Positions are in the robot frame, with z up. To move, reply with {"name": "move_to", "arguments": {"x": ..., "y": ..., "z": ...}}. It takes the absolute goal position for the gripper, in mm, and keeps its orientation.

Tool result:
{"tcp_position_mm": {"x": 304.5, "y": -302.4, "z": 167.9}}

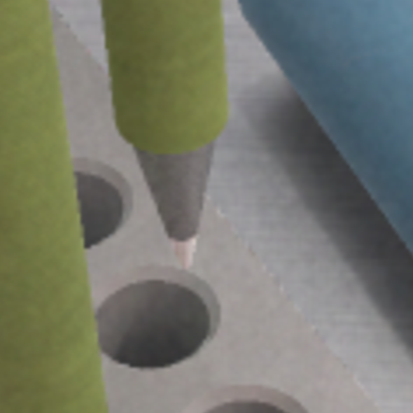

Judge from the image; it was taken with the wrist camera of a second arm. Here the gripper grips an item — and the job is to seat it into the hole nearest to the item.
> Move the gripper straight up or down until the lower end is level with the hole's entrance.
{"name": "move_to", "arguments": {"x": 304.5, "y": -302.4, "z": 159.7}}
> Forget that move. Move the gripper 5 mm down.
{"name": "move_to", "arguments": {"x": 304.5, "y": -302.4, "z": 162.9}}
